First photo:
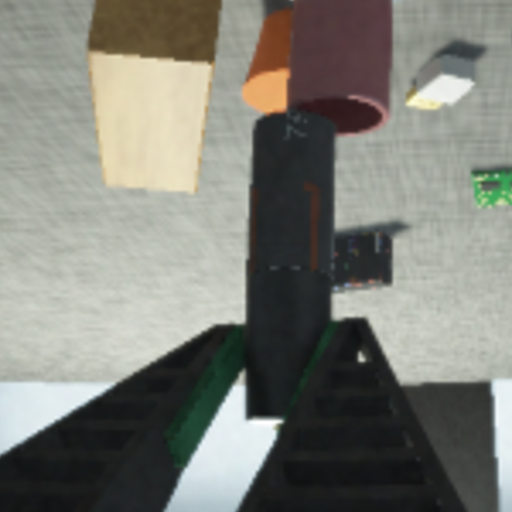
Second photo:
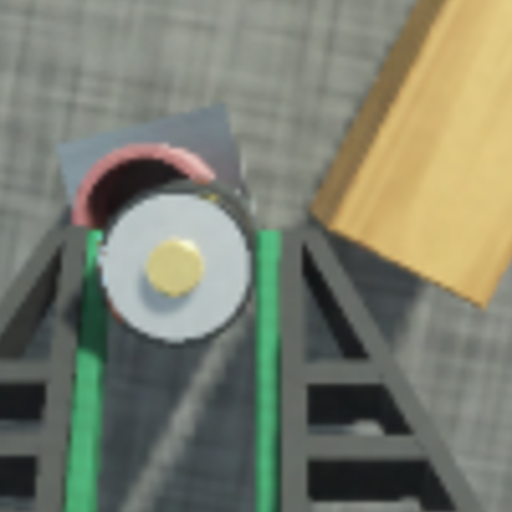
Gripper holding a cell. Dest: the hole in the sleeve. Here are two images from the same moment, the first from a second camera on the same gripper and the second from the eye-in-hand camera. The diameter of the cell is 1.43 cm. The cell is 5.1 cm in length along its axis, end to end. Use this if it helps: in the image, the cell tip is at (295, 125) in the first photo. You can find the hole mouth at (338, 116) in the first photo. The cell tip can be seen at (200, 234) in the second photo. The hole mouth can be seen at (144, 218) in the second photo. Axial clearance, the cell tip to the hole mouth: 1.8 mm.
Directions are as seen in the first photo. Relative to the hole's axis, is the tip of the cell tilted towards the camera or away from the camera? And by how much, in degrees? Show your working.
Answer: If it were straight, the cell would be seen about 66° from end-on
It's seen about 66° from end-on
Its back end leans 66 - 66 = 0°
Answer: 0°
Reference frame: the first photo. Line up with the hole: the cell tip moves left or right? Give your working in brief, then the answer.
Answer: Tip at (295, 125), hole at (338, 116)
Gap along the axis ≈ 1.8 mm
Pushed straight in, it lands at (295, 116)
Its miss has a component of 42.5 px left
Scale that way ≈ 5.77 px/mm
Offset = 42.5 / 5.77 = 7.4 mm
Answer: Right
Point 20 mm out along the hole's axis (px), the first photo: (335, 228)
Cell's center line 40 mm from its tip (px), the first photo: (289, 360)
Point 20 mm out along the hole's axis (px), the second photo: (129, 226)
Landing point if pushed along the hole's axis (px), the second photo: (201, 233)
